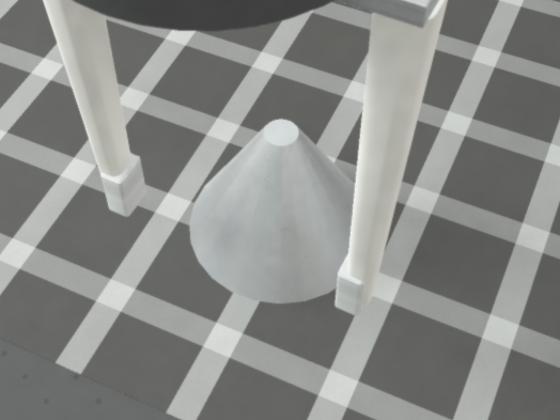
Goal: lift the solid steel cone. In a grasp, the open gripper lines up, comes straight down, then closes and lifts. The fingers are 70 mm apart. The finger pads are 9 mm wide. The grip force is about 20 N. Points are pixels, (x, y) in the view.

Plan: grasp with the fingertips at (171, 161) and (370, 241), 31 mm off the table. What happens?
It slips out of the fingers as they lift.
